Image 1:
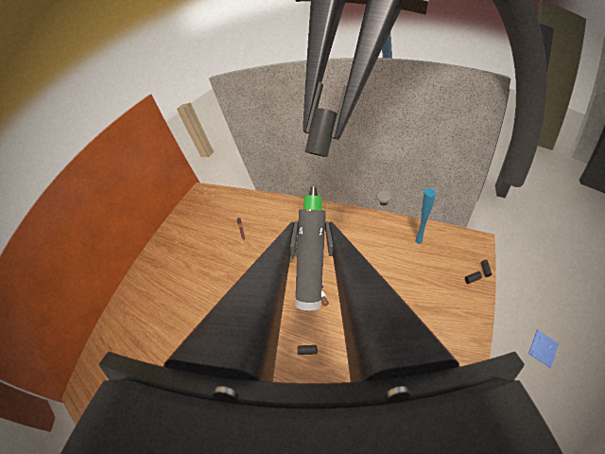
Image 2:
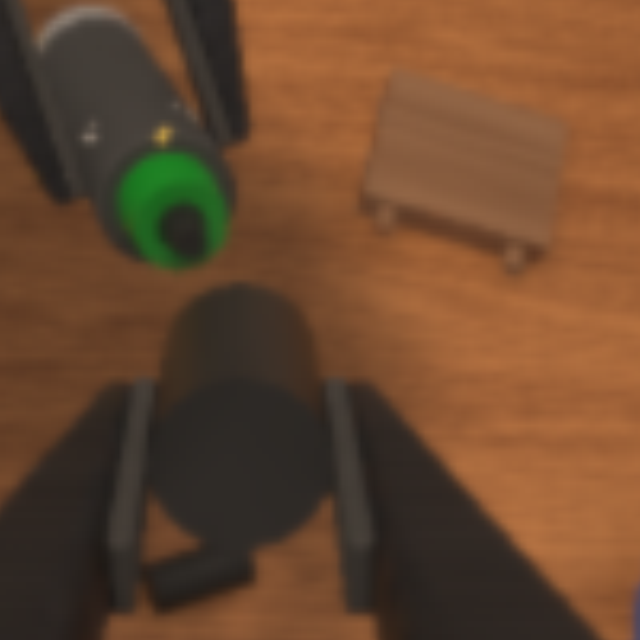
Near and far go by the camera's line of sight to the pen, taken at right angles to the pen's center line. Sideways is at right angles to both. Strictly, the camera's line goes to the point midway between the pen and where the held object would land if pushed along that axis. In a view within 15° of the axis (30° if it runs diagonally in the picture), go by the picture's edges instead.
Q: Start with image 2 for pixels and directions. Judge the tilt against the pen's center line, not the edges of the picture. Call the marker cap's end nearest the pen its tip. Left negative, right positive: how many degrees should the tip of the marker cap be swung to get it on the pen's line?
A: -8°
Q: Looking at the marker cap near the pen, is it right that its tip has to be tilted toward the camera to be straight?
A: Yes
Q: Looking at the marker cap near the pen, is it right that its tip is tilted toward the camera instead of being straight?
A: No
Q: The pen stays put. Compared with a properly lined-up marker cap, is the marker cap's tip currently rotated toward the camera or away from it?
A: The tip is rotated 13° away from the camera.
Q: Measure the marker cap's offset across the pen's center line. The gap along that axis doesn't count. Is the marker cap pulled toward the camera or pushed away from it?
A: pushed
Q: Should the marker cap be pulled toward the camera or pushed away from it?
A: pulled
